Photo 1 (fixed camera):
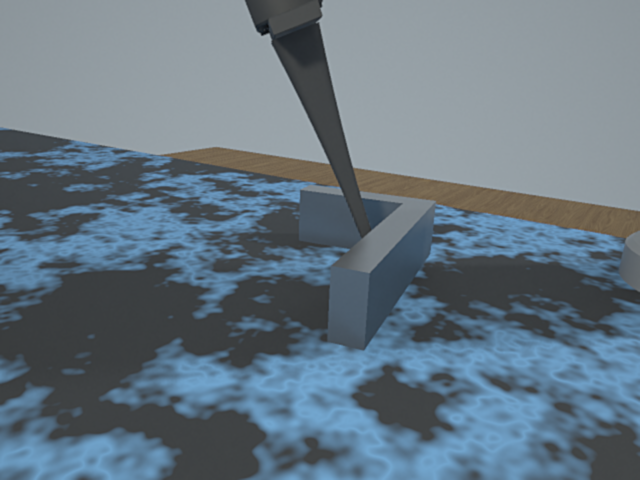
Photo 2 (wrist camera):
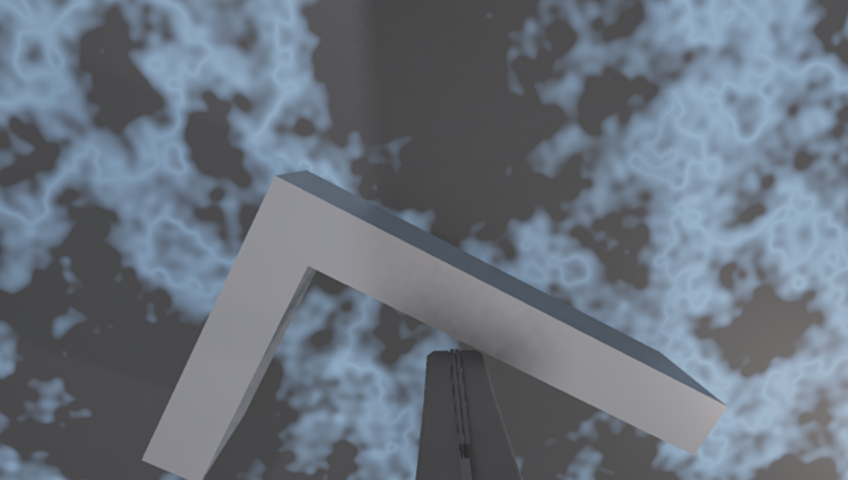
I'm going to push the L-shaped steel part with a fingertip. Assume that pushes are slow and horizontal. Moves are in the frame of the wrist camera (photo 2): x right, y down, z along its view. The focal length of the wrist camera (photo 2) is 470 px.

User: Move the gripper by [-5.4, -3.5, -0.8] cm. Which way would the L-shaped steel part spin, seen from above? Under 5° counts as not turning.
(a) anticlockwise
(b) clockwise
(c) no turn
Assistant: c

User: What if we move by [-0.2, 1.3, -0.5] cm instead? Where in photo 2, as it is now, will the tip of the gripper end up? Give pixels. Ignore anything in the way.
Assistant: [447, 414]

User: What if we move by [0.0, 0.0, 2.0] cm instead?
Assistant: [449, 339]

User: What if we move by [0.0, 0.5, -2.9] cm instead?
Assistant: [464, 421]
